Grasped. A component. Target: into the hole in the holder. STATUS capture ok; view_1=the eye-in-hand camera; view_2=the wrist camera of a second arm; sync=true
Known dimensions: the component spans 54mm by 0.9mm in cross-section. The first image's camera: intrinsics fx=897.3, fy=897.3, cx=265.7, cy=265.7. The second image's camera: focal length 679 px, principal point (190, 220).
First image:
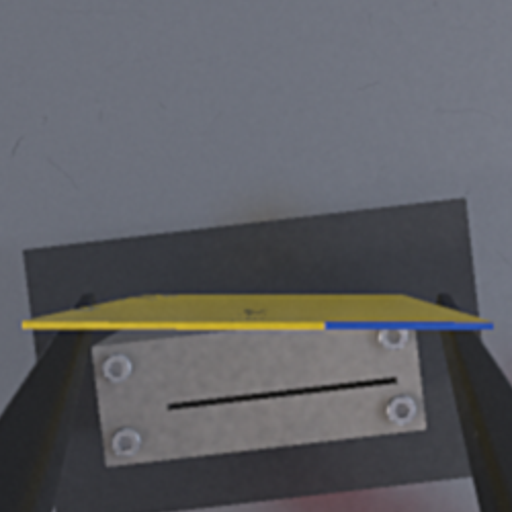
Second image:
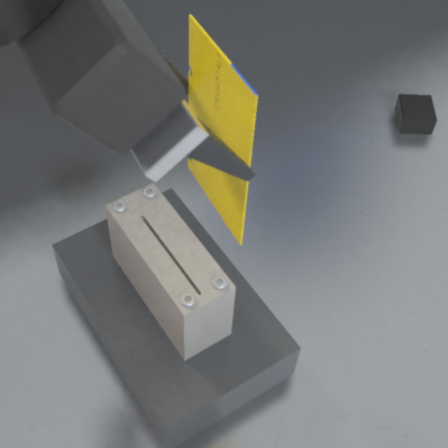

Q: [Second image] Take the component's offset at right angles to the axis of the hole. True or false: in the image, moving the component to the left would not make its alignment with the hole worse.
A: True
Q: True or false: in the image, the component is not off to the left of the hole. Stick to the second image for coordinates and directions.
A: True
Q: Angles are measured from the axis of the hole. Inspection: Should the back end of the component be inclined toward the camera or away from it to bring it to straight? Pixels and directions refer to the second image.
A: The back end should be inclined 2.2° toward the camera.
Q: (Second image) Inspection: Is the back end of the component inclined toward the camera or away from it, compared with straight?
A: The back end is inclined 2.2° away from the camera.
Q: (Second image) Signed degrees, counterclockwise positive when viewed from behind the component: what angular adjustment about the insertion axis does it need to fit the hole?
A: +6.7
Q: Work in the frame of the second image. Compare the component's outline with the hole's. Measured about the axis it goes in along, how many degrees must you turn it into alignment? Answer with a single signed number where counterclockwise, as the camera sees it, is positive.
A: +6.7 degrees
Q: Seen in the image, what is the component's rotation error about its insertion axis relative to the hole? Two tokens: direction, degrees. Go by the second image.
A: clockwise 6.7
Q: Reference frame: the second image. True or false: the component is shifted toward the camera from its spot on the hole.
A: False
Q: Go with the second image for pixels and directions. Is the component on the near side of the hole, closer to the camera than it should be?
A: No
